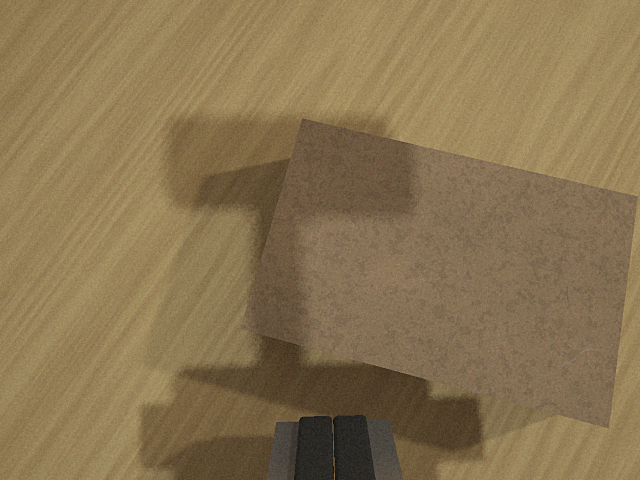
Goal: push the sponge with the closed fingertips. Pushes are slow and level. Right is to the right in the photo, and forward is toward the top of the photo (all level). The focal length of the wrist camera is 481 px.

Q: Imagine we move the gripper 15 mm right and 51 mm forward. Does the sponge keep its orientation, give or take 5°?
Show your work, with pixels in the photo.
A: The push goes from (333, 435) to (384, 250).
In the photo, it goes mostly up.
The center of mass is at (433, 269). Projected to the push's height, it's at (436, 266).
The push's line passes left of the center of mass.
Pushing up, left of the center of mass, turns it clockwise.
Answer: No.
